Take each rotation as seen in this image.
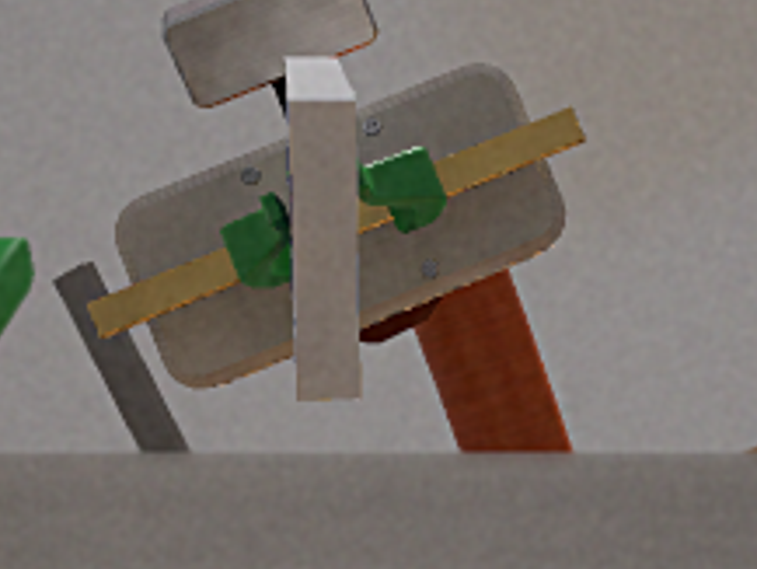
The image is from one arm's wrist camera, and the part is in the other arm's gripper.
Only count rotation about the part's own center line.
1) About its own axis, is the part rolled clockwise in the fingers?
Yes

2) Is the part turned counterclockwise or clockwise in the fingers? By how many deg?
Clockwise, 21°
